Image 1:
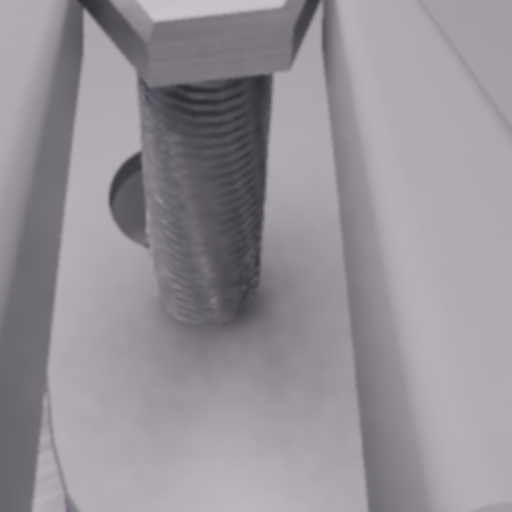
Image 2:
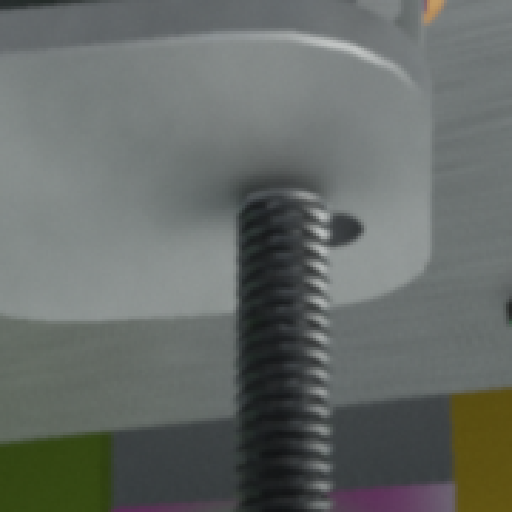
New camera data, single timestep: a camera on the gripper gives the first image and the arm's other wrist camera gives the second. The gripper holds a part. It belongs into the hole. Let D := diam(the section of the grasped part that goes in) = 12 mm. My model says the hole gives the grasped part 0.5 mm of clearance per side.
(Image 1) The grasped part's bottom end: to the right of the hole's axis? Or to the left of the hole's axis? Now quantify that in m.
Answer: 0.0037 m right

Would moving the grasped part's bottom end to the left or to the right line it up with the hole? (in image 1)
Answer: left

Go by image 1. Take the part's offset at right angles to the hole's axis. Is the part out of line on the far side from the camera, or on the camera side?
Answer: On the camera side, 10.3 mm.

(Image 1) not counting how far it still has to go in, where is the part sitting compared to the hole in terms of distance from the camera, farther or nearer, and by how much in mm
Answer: nearer, 10.3 mm

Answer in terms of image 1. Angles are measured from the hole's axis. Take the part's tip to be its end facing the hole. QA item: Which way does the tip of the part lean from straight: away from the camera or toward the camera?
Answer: The tip leans 2° away from the camera.

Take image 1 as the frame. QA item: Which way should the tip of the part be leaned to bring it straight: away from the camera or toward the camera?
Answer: The tip should be leaned 2° toward the camera.

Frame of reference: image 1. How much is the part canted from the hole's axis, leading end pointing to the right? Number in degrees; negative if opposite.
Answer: -1

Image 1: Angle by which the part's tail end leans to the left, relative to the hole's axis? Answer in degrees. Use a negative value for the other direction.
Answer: -1
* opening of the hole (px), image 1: (166, 196)
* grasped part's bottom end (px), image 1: (205, 277)
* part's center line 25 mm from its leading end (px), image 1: (205, 186)
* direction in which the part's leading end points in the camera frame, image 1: [0.00, 0.47, 0.88]
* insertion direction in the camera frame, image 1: [0.02, 0.50, 0.87]
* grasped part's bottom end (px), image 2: (283, 208)
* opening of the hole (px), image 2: (315, 231)
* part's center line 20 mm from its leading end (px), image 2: (283, 362)
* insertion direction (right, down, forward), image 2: [-0.02, -0.99, 0.17]
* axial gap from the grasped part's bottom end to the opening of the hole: 0.0012 m
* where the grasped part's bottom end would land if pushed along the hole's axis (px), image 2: (283, 198)
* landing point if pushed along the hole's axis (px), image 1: (206, 281)

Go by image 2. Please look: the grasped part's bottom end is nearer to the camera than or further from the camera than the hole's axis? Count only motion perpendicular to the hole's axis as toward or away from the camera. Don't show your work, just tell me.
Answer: nearer

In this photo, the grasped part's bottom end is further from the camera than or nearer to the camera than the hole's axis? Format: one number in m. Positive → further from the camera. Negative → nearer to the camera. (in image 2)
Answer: -0.0102

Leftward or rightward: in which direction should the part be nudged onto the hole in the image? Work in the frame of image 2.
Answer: Rightward

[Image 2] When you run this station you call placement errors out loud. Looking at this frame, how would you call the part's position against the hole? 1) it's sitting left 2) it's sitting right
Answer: 1
